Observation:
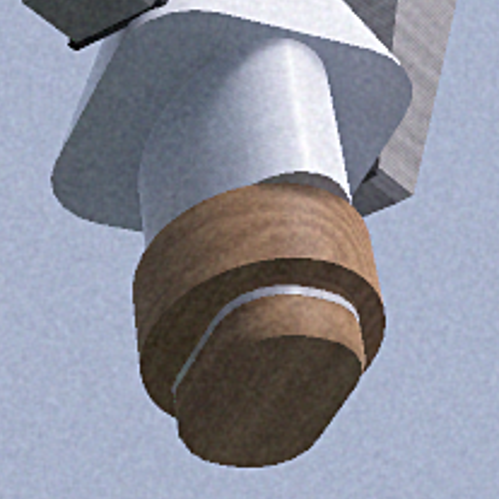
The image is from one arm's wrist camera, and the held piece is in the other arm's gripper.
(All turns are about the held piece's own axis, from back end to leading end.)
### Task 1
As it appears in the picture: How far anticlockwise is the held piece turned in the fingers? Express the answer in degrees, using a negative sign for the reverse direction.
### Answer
28
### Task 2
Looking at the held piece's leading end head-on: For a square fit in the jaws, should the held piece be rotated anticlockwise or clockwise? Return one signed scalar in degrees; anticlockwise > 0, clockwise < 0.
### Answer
-28
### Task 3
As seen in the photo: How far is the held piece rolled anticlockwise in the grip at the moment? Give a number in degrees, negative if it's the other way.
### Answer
28
